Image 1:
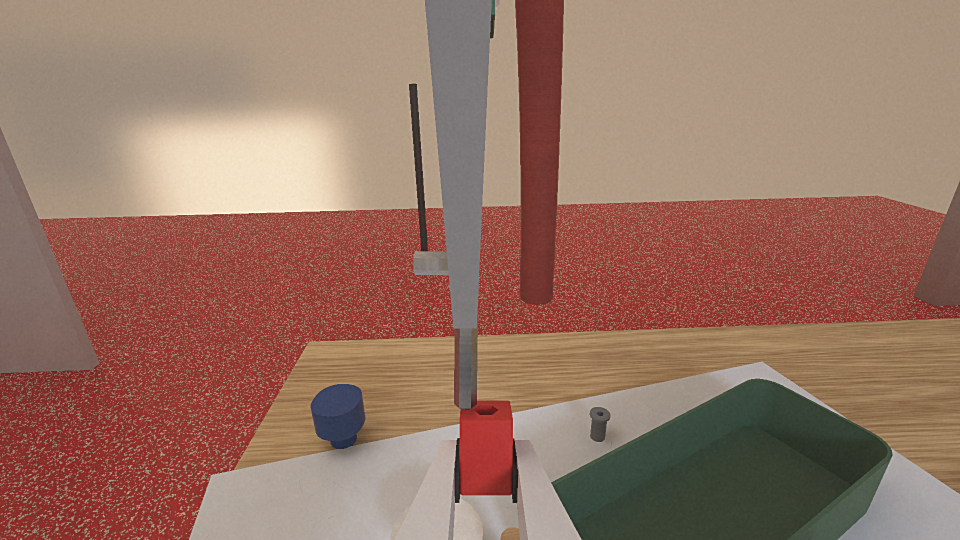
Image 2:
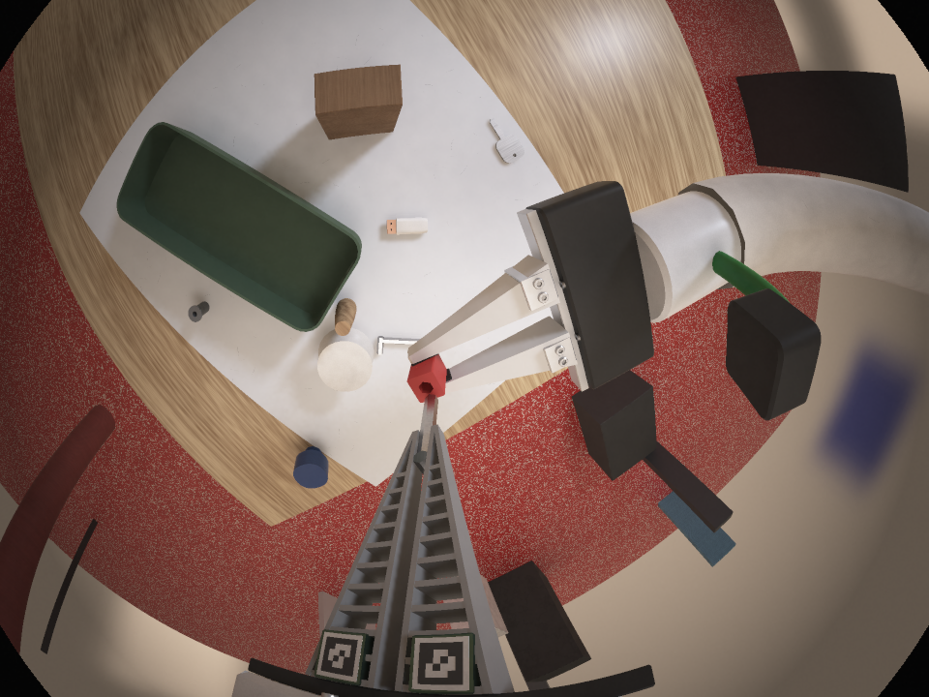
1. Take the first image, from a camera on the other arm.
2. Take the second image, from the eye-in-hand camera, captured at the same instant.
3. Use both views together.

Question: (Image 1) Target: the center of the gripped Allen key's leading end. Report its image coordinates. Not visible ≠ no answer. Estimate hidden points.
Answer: (465, 405)

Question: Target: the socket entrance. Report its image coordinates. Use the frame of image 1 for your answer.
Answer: (485, 409)

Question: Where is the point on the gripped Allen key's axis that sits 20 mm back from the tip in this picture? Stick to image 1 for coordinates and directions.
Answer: (466, 344)

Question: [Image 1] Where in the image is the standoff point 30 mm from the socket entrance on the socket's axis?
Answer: (486, 317)

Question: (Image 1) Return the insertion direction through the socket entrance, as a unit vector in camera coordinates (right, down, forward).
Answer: [0.00, 0.99, 0.11]

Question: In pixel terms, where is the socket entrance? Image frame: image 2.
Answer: (426, 387)

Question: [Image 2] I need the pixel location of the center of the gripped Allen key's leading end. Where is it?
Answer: (431, 398)

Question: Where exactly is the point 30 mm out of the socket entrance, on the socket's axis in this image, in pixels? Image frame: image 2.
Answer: (420, 426)

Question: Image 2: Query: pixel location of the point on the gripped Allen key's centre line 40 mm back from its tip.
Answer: (425, 453)

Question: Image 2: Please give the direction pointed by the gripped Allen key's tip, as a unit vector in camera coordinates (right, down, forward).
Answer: [-0.01, -0.47, 0.88]

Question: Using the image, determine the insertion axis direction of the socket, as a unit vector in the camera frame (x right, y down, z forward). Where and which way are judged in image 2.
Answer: [0.00, -0.49, 0.87]

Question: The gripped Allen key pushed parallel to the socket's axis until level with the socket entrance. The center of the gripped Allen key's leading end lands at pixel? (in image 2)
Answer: (431, 396)

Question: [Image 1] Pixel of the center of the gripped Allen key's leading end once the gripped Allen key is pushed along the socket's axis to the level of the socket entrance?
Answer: (465, 410)

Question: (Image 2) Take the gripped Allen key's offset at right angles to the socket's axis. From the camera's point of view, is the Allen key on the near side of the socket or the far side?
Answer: The far side.

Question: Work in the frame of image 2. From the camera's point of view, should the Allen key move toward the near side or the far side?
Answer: Toward the near side.

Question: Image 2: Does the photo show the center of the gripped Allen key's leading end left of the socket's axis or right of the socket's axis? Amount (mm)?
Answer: Right, 3.8 mm

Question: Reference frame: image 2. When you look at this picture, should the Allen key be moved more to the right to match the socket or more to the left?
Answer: left

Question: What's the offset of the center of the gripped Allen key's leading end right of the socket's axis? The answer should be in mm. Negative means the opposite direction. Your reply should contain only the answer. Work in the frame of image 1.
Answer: -6.5

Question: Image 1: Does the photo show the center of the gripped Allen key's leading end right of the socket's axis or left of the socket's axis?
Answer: Left
